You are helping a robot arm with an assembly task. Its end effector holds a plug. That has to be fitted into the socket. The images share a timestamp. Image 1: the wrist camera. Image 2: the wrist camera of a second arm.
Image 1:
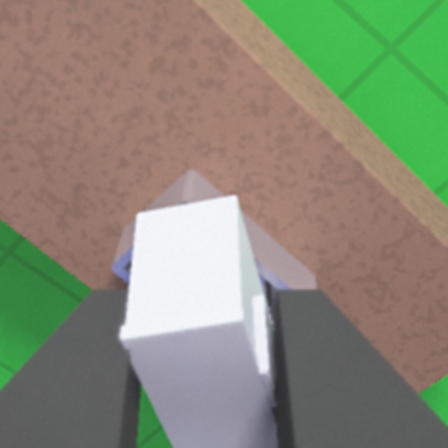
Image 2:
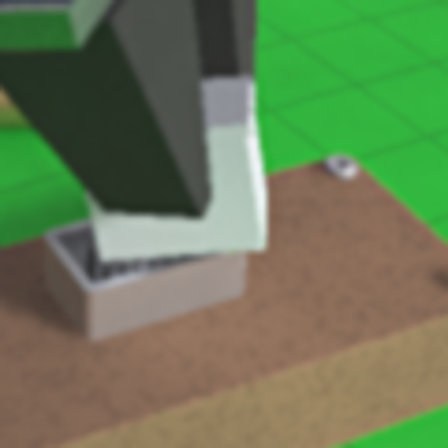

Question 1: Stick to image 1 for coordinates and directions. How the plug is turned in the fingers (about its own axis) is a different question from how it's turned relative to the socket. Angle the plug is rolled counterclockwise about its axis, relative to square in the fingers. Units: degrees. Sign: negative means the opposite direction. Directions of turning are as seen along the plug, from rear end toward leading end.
13.6

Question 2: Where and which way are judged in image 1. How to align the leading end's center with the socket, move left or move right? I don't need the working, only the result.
right

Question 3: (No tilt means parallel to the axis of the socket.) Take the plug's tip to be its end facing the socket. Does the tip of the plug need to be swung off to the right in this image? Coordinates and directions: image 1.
Yes.

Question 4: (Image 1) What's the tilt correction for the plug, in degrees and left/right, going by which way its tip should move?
4.0° right

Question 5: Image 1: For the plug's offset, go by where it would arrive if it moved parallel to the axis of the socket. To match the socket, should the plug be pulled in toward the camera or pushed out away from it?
Pushed out

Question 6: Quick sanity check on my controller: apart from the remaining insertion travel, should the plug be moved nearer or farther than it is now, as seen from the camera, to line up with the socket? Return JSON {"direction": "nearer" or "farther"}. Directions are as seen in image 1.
{"direction": "farther"}

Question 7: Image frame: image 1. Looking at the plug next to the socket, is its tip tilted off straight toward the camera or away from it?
Its tip is tilted off toward the camera.

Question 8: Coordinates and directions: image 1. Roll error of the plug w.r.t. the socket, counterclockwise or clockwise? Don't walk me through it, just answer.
clockwise

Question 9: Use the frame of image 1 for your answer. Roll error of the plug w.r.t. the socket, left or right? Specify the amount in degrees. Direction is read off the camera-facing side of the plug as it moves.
right, 32.8°
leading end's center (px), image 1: (208, 268)
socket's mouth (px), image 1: (216, 292)
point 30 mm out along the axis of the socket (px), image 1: (205, 431)
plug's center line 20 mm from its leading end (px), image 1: (208, 374)
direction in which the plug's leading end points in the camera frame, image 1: [0.00, -0.65, 0.76]
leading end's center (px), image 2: (185, 229)
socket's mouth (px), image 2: (146, 238)
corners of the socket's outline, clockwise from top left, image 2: (54, 235), (194, 196), (237, 242), (92, 284)
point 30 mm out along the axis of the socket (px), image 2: (150, 84)
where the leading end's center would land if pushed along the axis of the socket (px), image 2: (184, 243)
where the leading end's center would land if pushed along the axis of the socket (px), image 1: (209, 258)

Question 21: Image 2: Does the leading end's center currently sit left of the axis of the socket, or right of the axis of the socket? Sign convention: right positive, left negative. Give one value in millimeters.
6.6
